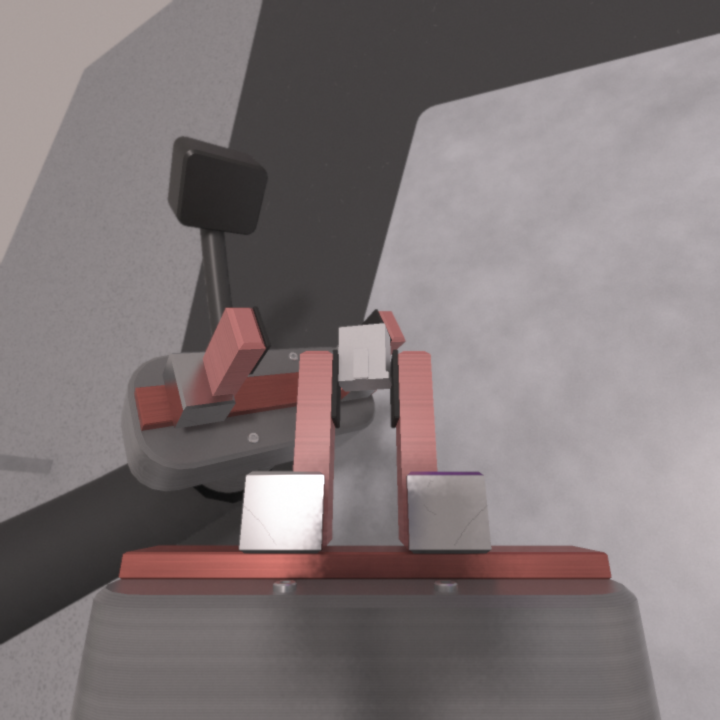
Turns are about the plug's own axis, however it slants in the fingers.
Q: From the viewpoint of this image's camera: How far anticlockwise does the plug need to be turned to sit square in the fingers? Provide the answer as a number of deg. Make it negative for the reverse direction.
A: -11.8
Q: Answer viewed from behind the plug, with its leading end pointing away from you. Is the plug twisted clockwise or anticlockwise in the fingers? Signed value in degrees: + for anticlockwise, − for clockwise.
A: 11.8
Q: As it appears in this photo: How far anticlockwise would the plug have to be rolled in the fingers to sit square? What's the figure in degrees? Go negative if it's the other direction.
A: -11.8
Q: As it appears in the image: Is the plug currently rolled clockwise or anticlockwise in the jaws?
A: anticlockwise
